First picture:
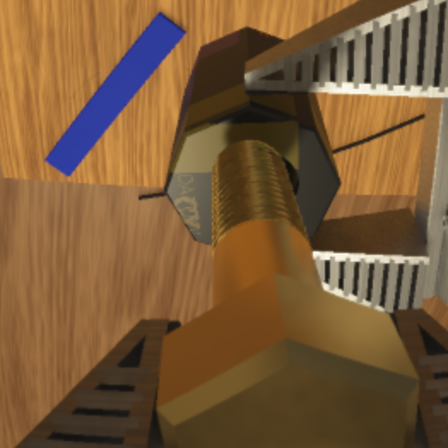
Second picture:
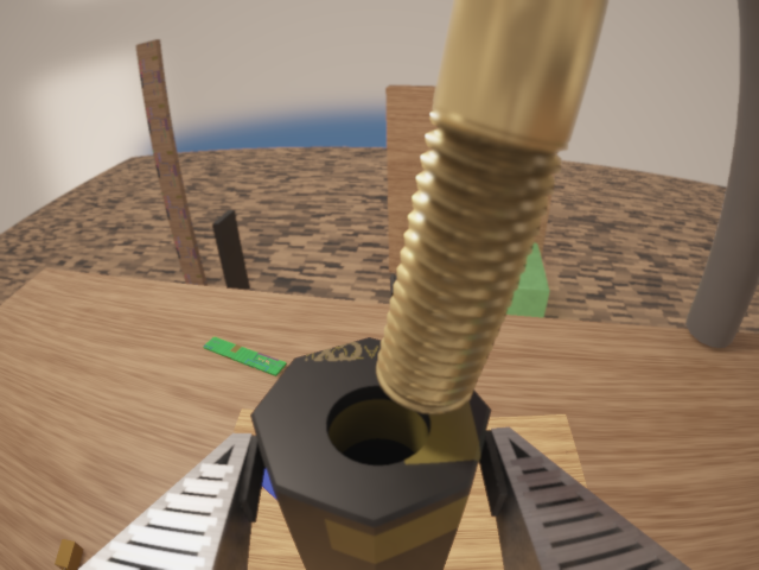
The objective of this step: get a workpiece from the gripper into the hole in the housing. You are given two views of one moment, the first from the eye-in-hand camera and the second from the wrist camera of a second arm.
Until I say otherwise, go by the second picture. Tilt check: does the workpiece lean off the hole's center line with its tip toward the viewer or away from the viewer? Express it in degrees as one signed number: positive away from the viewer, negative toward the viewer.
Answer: 2
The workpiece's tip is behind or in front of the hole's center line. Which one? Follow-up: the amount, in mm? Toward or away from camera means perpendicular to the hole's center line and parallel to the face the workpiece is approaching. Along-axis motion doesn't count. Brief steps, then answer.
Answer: The second picture: tip at [424, 376], hole at [378, 422]
The first picture: tip at [248, 173], hole at [261, 184]
Let g be the gap along the axis, d the offset away from the second picture's camera, and s the offset to the right in the second picture
s ≈ 8.7 mm
In the second picture it looks 8.8 mm out along the axis: 0.63 g + 0.77 d - 0.06 s = 8.8
In the first picture it looks -3.3 mm across the axis (right is positive): -0.99 d + 0.13 s = -3.3
Solving: g = 9.3 mm, d = 4.5 mm
Final answer: behind, 4.5 mm
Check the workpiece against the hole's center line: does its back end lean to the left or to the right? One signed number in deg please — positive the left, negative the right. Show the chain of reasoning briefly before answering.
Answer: Tip at [424, 376]
50 mm back along its center line: [502, 117]
If it were straight, that would be at [442, 107]
The difference has a component of 58.7 px to the right
At about 7.22 px/mm, that's 58.7 / 7.22 = 8.1 mm
Its back end leans asin(8.1 / 50) = 9° that way, so its tip points to the left
Final answer: -9
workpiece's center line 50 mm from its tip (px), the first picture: [262, 265]
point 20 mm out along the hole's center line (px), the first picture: [264, 224]
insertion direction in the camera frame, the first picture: [-0.06, -0.40, 0.91]
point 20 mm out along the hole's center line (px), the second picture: [378, 348]
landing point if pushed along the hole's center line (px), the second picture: [421, 407]
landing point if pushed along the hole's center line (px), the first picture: [248, 156]
